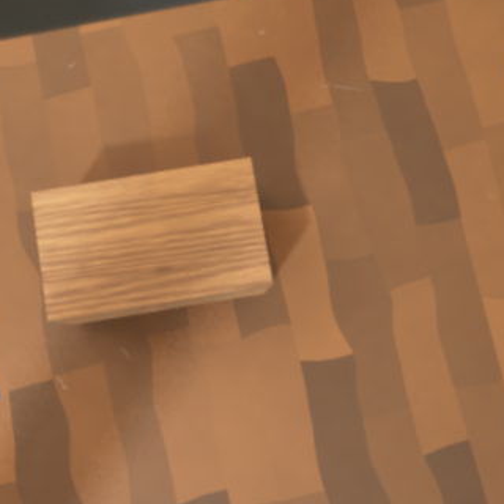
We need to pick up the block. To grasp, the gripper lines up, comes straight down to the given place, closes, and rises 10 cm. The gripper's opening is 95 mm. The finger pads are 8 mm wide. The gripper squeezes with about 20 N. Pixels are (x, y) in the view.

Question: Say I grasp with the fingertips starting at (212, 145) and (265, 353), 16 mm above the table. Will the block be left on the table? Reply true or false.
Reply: false
